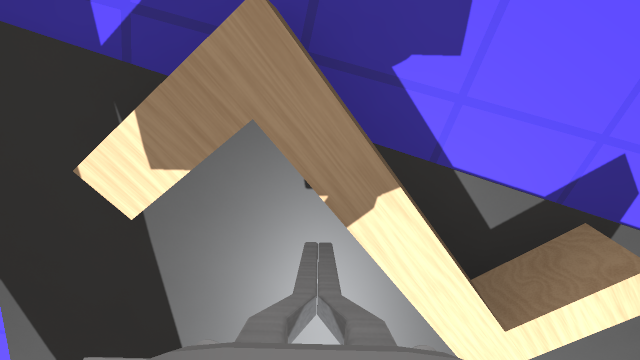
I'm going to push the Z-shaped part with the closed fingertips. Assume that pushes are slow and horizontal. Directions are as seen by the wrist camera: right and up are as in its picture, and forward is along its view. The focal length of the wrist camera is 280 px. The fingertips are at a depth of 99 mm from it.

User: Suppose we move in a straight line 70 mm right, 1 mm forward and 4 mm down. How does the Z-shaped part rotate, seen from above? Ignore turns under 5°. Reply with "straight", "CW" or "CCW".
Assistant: CCW

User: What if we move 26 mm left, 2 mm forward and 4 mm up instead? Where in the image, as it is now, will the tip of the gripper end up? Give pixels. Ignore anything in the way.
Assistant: (246, 239)

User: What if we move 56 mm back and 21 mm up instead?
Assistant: (316, 211)
